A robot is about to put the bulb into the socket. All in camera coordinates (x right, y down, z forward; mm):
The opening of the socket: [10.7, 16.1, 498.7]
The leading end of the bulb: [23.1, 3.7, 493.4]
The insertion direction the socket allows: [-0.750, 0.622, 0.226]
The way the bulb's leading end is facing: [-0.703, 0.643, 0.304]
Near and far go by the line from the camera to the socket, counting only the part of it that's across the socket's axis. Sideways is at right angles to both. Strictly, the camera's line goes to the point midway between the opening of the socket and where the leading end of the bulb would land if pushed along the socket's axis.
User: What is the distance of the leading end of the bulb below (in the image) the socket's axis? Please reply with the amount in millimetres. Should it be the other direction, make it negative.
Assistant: -1.6
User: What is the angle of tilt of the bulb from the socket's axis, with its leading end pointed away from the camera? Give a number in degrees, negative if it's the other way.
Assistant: +5
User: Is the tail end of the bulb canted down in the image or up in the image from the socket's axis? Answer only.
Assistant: up
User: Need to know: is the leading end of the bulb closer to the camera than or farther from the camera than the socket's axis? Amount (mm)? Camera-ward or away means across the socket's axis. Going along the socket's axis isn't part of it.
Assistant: 1.2 mm closer
